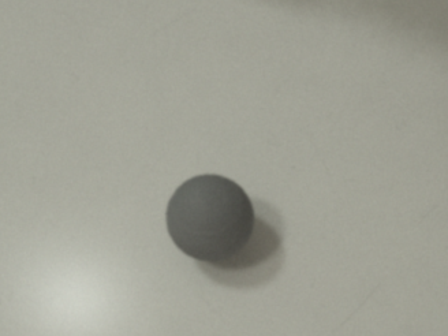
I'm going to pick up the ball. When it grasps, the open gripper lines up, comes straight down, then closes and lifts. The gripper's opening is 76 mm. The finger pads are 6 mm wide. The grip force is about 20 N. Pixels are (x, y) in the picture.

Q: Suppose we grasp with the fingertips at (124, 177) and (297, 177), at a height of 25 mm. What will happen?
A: It slips out as the fingers close.
